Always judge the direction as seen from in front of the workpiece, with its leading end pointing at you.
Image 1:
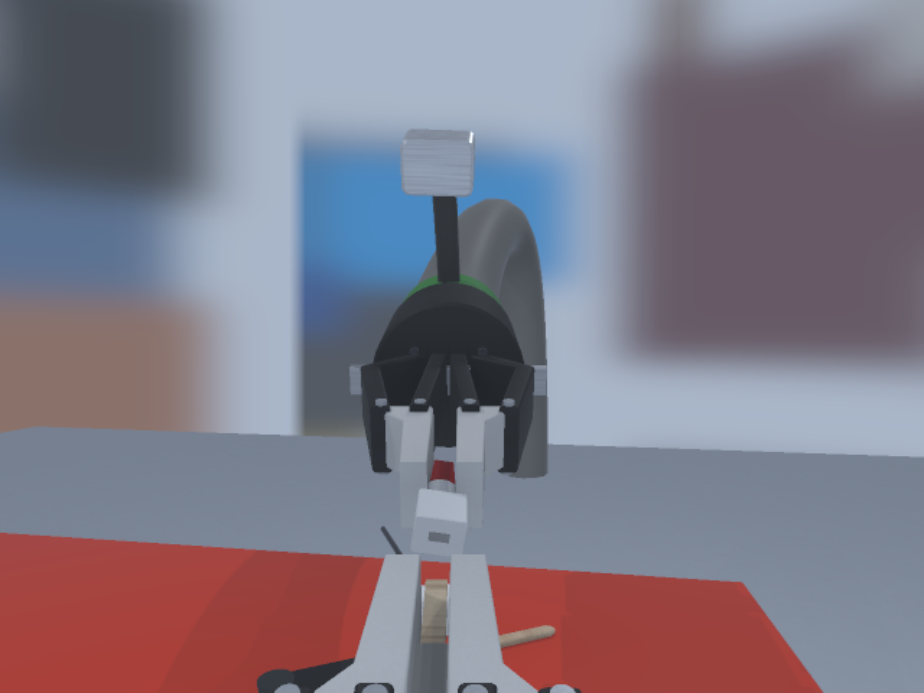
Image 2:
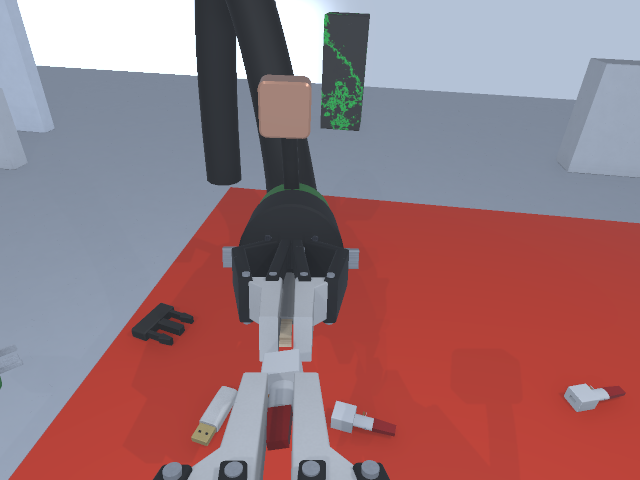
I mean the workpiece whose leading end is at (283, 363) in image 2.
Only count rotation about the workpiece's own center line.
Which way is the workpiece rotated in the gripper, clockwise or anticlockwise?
clockwise
